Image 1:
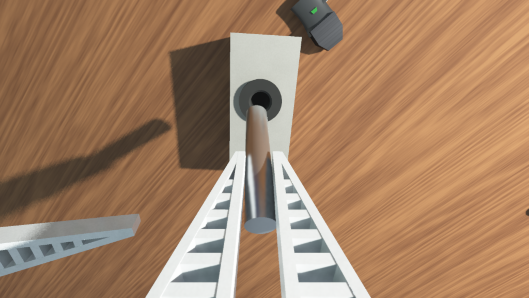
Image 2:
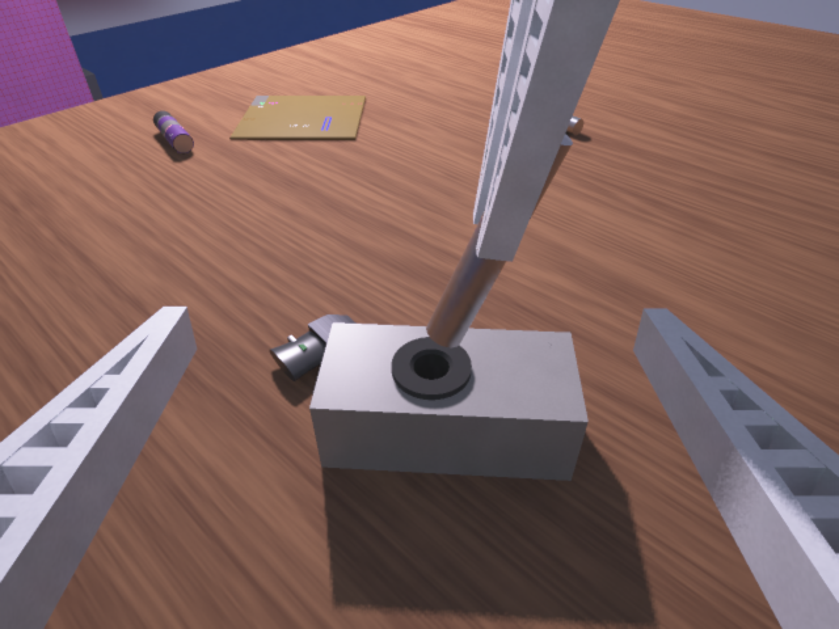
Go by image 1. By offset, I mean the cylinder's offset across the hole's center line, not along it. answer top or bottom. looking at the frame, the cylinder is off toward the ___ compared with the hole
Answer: bottom

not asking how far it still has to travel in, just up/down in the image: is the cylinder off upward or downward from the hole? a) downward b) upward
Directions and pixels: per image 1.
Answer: a

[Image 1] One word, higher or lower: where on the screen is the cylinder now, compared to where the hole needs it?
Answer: lower

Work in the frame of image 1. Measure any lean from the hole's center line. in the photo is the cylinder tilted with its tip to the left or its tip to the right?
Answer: left

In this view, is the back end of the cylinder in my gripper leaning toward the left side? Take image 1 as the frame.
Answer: No

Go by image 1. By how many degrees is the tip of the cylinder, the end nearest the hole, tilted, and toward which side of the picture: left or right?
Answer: 2° to the left

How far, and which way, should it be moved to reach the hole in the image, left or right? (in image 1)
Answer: 2 mm right

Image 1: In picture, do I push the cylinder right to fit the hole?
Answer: Yes

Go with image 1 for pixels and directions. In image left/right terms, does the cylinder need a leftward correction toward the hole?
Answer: No

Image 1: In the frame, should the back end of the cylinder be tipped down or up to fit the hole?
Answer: up

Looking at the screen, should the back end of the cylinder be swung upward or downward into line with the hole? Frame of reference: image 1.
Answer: upward

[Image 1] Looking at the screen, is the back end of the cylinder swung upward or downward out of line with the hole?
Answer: downward
